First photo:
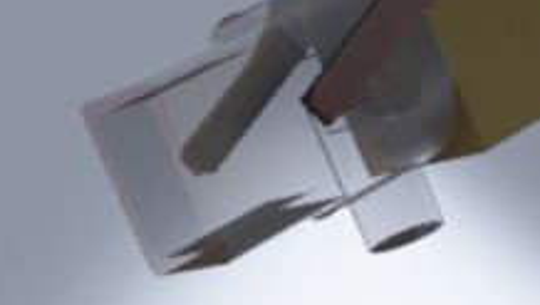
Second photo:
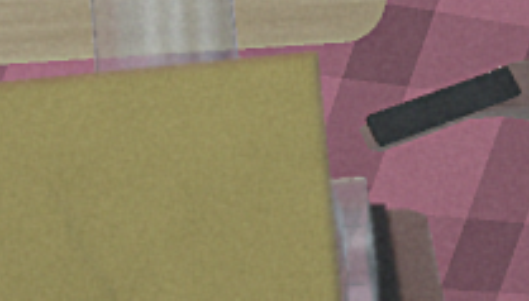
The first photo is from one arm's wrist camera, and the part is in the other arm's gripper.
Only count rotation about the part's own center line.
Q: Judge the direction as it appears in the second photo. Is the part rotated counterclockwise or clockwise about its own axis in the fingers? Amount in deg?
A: 5° counterclockwise
